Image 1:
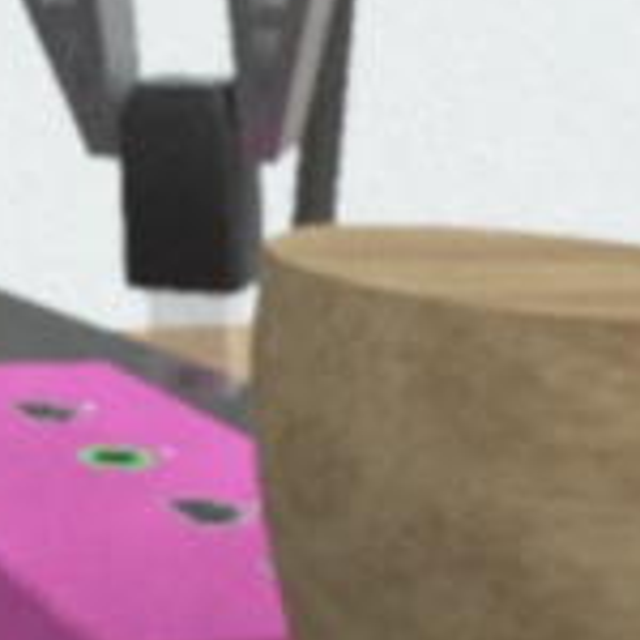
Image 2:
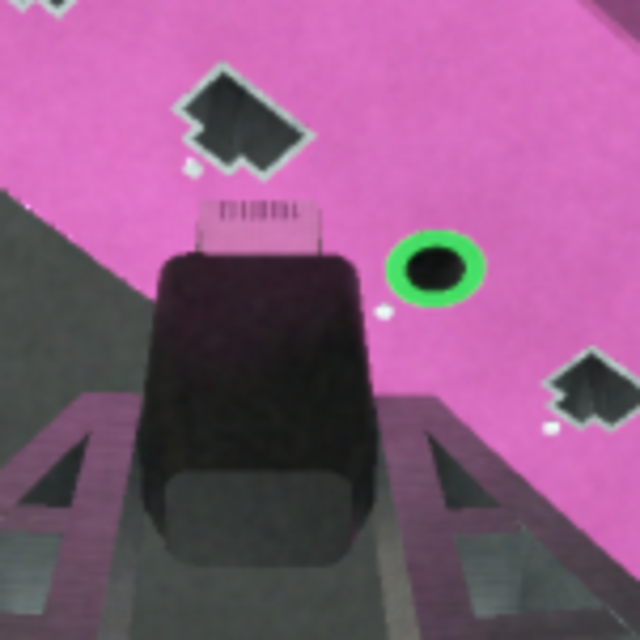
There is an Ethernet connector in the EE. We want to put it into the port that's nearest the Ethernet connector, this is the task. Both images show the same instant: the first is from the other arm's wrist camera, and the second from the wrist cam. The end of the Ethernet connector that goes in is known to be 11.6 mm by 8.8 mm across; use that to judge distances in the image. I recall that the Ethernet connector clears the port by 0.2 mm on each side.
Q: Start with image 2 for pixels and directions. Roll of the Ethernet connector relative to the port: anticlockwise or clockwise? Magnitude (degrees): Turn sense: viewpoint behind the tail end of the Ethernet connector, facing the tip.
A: 42° anticlockwise

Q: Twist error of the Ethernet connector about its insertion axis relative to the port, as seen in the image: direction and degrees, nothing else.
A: counterclockwise 42°

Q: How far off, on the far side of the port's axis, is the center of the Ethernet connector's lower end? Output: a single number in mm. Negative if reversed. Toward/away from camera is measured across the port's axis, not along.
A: 1

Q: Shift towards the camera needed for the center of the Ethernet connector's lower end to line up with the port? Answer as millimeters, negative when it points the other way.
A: 1

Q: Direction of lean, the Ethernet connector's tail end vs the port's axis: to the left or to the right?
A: Right

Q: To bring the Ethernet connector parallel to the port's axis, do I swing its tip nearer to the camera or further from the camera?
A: Nearer
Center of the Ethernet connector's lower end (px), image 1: (198, 387)
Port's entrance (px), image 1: (203, 512)
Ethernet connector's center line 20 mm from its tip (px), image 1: (193, 247)
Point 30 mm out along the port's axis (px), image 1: (221, 300)
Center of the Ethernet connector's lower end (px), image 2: (258, 228)
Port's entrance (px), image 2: (243, 122)
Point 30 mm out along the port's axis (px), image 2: (214, 295)
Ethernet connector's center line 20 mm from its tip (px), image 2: (258, 342)
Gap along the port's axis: 17 mm
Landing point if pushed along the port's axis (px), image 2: (271, 136)
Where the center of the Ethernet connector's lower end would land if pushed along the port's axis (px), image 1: (188, 505)

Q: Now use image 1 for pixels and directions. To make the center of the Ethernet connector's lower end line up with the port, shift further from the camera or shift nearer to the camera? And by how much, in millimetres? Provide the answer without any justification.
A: 3 mm nearer

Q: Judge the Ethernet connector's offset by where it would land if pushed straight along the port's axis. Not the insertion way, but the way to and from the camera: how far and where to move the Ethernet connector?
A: 3 mm closer to the camera
